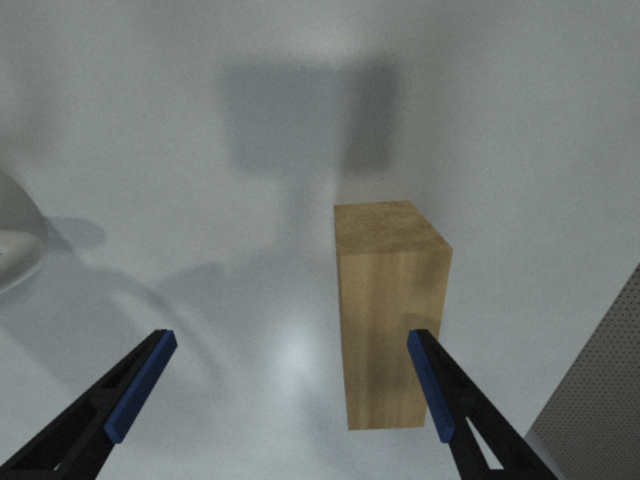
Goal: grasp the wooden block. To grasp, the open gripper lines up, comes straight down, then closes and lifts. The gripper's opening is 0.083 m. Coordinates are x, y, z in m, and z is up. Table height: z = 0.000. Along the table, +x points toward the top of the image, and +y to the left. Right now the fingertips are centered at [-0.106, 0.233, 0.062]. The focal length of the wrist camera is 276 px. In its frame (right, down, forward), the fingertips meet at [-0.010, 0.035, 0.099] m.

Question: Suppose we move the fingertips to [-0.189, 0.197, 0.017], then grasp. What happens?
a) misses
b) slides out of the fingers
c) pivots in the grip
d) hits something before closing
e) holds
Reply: a

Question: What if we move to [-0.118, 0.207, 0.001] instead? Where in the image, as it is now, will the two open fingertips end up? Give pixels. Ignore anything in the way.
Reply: [275, 271] and [418, 271]

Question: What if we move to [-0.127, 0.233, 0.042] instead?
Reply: [207, 337] and [388, 337]

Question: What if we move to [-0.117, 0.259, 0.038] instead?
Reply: [150, 313] and [333, 313]

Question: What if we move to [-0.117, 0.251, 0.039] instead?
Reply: [165, 316] and [350, 316]
